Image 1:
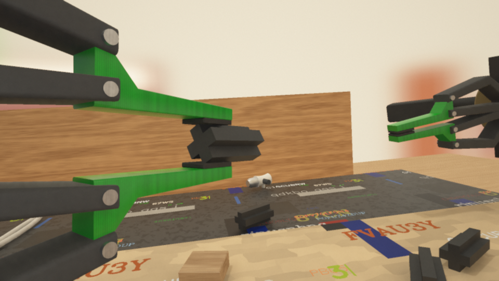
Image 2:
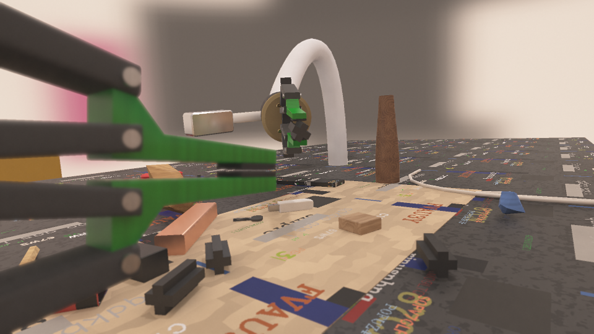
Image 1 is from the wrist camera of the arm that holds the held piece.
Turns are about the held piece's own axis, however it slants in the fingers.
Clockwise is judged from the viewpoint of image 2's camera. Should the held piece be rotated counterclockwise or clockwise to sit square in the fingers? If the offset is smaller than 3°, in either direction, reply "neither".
counterclockwise
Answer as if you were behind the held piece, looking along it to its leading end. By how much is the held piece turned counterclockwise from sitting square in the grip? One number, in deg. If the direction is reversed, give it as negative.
30
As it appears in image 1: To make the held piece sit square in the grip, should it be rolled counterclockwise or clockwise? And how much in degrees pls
clockwise, 30°
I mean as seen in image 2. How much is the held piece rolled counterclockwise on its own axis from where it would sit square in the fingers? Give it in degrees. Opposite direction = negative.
-30
